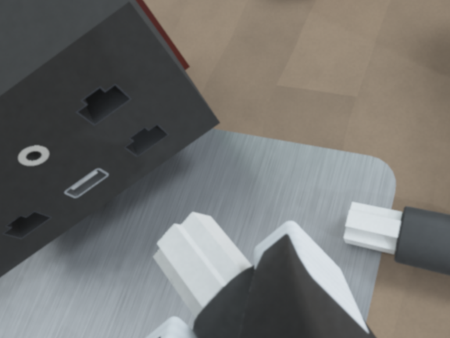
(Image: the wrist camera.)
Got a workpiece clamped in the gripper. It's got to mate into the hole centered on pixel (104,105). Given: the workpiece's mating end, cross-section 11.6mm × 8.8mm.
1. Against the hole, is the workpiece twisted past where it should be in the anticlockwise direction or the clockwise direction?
anticlockwise
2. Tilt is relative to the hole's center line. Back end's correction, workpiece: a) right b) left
b
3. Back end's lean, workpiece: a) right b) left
a
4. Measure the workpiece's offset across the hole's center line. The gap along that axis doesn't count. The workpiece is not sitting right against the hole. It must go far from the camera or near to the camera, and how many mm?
Far from the camera, by 10.0 mm.
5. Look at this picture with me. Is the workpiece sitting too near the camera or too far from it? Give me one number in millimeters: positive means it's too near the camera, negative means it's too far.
+10.0 mm
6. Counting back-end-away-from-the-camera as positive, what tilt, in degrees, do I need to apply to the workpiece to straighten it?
3 degrees
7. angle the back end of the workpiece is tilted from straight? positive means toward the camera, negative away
+3°
